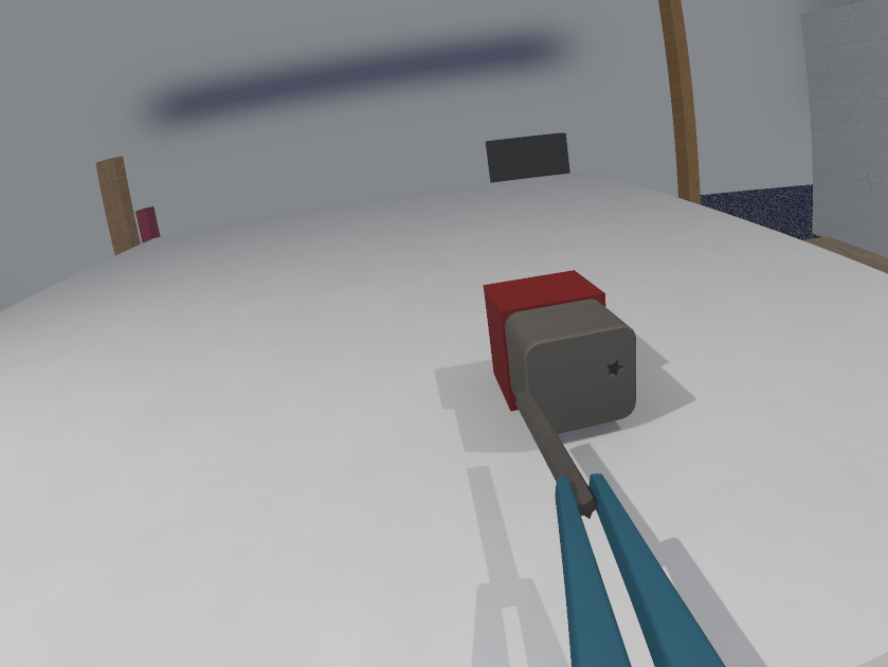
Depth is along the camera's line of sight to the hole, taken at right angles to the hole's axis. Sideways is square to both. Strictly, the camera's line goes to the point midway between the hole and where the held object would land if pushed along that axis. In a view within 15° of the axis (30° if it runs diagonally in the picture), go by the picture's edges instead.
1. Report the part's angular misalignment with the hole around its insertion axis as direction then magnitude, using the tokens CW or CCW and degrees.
CW 7
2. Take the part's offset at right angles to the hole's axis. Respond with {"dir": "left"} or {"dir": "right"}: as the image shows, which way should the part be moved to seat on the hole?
{"dir": "right"}
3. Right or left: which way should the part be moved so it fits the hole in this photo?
right
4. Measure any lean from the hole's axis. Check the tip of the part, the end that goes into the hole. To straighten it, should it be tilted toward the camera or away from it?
Toward the camera
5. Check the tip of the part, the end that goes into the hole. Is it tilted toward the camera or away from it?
Away from it
